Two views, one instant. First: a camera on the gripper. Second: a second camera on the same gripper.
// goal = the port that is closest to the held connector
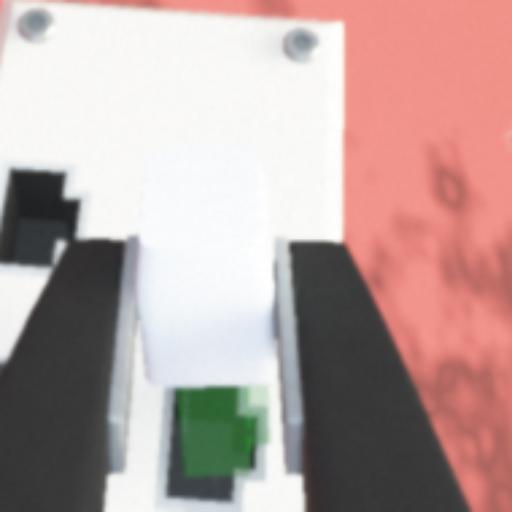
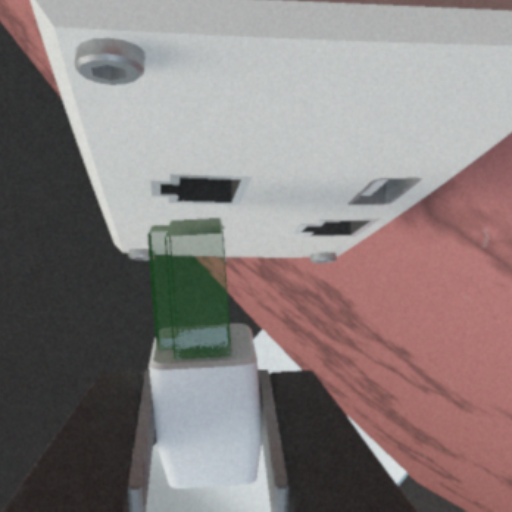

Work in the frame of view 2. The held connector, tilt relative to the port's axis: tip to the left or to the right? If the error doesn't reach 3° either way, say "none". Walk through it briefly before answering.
Tip at (194, 226)
30 mm back along its center line: (211, 446)
If it were straight, that would be at (189, 474)
The difference has a component of 21.9 px to the right
At about 8.41 px/mm, that's 21.9 / 8.41 = 2.6 mm
Its rear end leans asin(2.6 / 30) = 5° that way, so its tip points to the left
=> left
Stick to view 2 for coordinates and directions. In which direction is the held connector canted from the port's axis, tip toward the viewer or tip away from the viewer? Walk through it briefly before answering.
If it were straight, the held connector would be seen about 79° from end-on
It's seen about 100° from end-on
Its rear end leans 100 - 79 = 21° away from the viewer, so its tip points toward the viewer
=> toward
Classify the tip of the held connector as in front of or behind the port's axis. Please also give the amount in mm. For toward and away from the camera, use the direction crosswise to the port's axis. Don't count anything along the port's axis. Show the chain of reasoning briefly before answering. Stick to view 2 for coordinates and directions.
View 2: tip at (194, 226), port at (207, 190)
View 1: tip at (218, 426), port at (203, 439)
Let g be the gap along the axis, d the offset away from view 2's camera, and s the offset to the right in view 2
s ≈ -1.4 mm
In view 2 it looks 4.4 mm out along the axis: 0.97 g + 0.24 d = 4.4
In view 1 it looks 1.3 mm out along the axis: 0.25 g + 0.96 d - 0.07 s = 1.3
Solving: g = 4.5 mm, d = 0.1 mm
=> 0.1 mm behind
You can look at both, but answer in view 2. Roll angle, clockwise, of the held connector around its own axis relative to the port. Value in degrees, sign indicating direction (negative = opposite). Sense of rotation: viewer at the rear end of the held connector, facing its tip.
-4
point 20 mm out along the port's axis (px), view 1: (208, 380)
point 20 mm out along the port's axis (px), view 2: (204, 354)
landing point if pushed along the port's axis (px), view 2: (195, 190)
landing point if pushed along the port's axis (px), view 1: (216, 438)
